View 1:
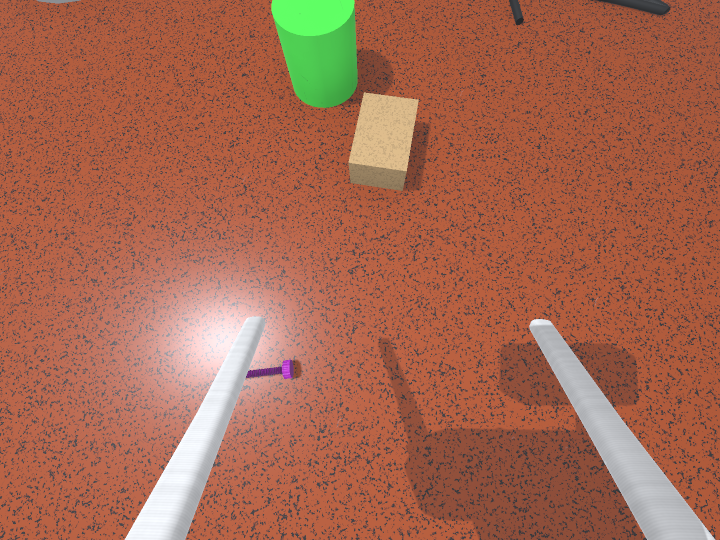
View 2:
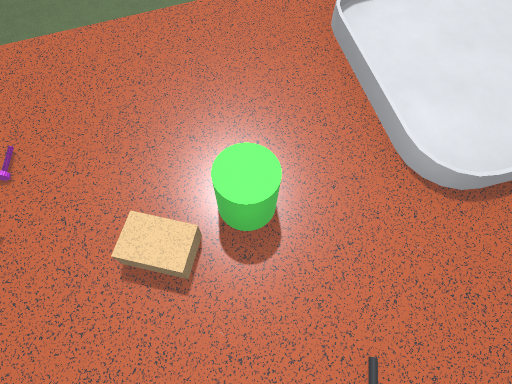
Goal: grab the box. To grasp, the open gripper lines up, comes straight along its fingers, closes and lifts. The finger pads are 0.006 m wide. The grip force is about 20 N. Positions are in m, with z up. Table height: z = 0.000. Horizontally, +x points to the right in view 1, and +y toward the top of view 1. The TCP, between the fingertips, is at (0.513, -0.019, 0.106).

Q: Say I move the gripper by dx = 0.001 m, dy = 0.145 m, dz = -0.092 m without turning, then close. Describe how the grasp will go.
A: It's held firmly, and lifts cleanly.

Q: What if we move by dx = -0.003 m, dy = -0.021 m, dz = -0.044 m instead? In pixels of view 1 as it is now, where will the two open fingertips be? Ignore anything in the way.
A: (284, 373) and (485, 376)

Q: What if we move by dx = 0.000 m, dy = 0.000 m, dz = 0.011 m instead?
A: (255, 319) and (545, 322)

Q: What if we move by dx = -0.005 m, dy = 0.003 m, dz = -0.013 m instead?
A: (264, 317) and (501, 319)

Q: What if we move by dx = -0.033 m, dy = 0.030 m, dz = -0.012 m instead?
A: (203, 256) and (428, 257)
